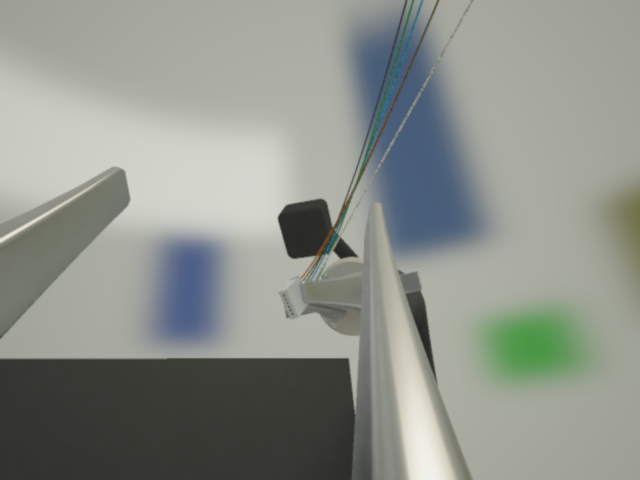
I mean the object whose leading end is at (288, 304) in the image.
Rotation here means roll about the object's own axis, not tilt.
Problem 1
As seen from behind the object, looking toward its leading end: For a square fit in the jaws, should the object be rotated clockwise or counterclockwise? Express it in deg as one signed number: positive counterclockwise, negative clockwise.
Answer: 6
